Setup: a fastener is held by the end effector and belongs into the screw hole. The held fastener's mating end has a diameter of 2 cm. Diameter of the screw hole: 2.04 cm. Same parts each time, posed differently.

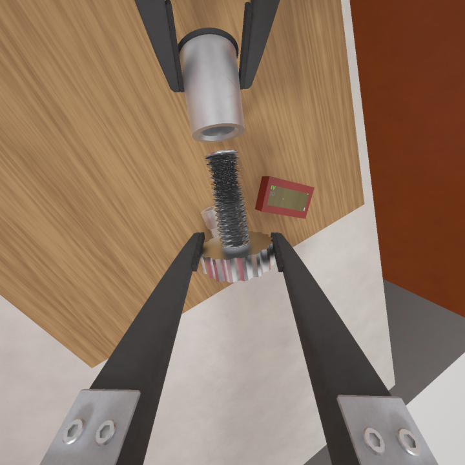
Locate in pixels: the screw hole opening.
(218, 134)
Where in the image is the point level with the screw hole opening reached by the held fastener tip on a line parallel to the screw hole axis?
(217, 127)

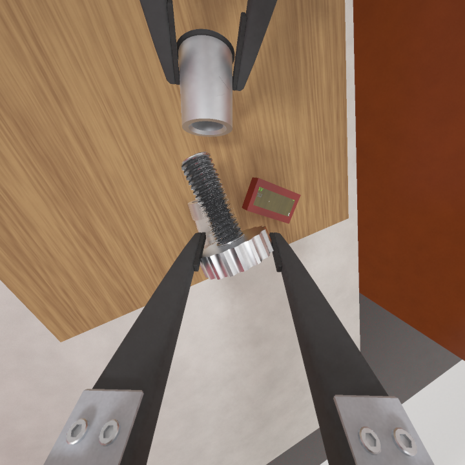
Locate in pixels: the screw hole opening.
(207, 128)
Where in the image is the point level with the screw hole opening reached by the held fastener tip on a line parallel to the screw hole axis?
(193, 122)

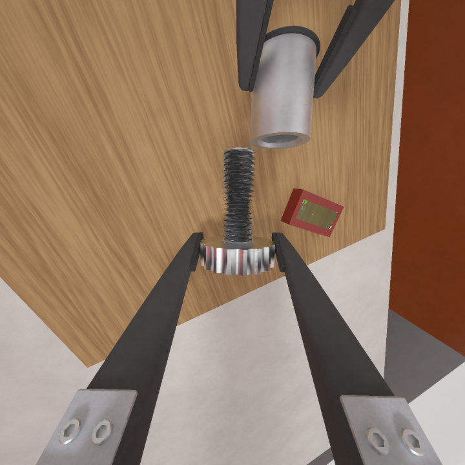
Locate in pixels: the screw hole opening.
(279, 141)
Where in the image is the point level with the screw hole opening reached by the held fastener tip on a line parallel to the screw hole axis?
(239, 145)

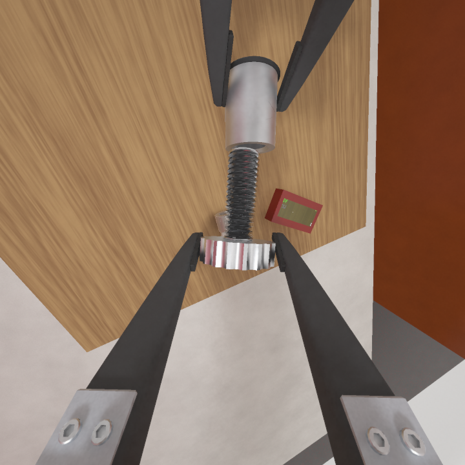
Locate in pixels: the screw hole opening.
(250, 148)
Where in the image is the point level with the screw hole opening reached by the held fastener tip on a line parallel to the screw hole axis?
(244, 146)
